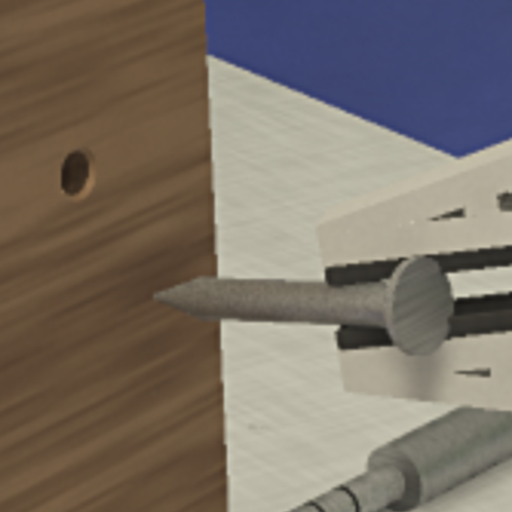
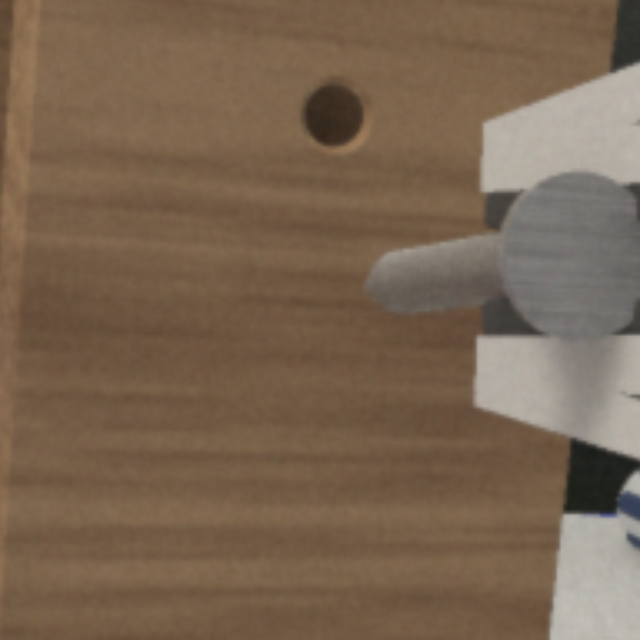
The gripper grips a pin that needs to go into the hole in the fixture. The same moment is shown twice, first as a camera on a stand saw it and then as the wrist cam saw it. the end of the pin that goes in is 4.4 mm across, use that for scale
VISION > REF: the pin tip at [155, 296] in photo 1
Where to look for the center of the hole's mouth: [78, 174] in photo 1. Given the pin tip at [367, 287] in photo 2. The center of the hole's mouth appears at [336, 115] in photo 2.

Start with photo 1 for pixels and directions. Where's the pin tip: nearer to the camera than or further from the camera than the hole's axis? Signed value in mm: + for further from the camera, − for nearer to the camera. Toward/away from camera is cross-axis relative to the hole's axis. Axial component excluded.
5
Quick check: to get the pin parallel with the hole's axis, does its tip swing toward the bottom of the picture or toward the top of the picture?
Up
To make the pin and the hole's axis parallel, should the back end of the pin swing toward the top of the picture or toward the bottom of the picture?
Down
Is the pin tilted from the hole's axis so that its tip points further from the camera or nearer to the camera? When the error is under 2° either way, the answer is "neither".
Further
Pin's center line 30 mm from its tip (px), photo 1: [380, 304]
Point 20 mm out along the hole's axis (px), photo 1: [230, 204]
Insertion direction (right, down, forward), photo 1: [-0.79, -0.20, 0.57]
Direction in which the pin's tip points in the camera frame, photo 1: [-0.75, -0.05, 0.66]
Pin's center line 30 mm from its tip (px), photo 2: [542, 261]
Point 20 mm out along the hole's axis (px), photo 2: [444, 130]
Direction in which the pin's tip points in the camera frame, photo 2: [-0.43, -0.02, 0.90]
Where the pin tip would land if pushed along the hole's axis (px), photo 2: [320, 271]
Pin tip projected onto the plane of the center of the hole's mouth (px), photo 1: [84, 280]
